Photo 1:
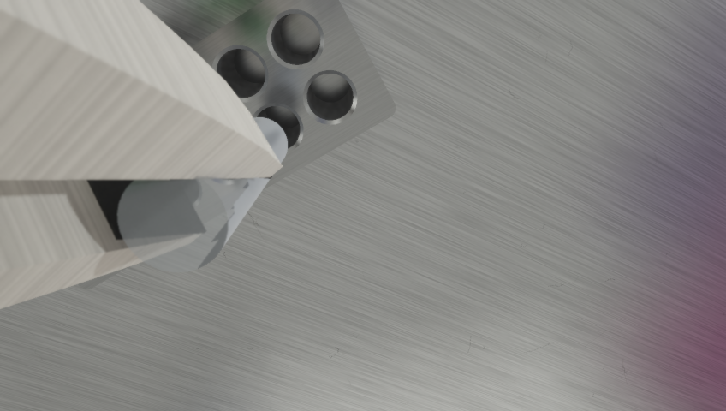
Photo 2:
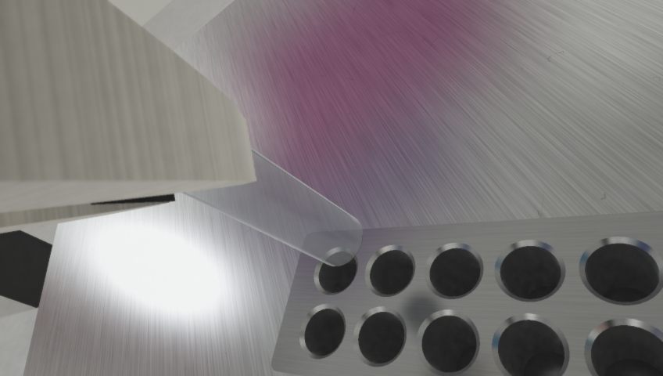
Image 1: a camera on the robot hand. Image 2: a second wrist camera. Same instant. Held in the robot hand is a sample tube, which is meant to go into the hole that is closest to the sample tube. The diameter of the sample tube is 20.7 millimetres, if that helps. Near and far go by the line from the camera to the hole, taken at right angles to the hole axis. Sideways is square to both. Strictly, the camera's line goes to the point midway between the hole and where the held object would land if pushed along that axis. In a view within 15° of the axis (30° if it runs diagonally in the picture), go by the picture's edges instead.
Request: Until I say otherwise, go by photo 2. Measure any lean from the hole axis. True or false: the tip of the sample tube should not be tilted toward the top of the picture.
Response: True
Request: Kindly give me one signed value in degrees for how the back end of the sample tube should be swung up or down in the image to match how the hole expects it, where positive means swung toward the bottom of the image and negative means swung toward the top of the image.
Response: -7°
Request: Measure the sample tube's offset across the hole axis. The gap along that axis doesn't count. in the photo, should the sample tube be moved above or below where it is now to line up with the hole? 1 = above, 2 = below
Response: 1
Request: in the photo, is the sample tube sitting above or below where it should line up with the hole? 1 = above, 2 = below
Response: 2
